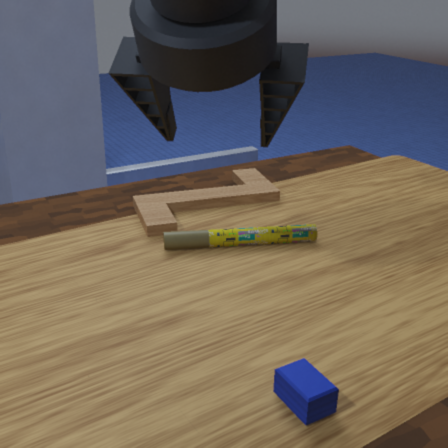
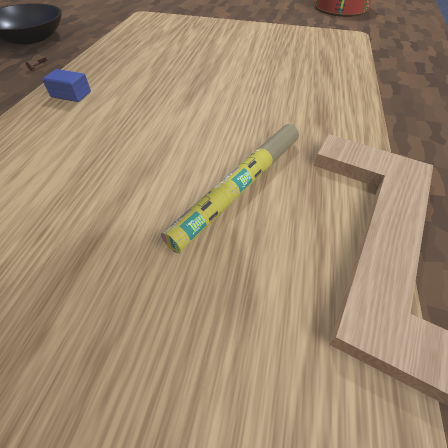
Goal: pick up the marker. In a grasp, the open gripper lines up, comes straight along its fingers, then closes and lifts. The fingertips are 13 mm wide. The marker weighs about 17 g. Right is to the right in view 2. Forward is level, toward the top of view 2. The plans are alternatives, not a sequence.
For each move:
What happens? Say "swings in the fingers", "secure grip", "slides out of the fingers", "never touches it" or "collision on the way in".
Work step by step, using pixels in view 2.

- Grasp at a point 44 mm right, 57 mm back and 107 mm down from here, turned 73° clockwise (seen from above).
Open fingertips: (217, 140) and (287, 176)
Their height above the table: 16 mm
Way in: clear.
The fingers overlap it by 3 mm from their tips.
They meet a corner or a slope.
That's too steep for friction to hold.
Answer: slides out of the fingers

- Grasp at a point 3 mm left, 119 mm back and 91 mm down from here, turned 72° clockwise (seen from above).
Open fingertips: (133, 181) and (215, 236)
Their height above the table: 32 mm
Way in: clear.
Between the pads: nothing. They close 15 mm short of it.
Answer: never touches it

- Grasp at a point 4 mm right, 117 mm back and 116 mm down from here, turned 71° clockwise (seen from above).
Open fingertips: (152, 208) and (228, 259)
Their height above the table: 7 mm
Way in: clear.
The fingers overlap it by 14 mm from their tips.
Width at the pads: 15 mm
Once gripped, the pads press on it head-on.
Weight: about 17 g
Center of mass: (240, 178)
The pads can hold that.
Answer: secure grip
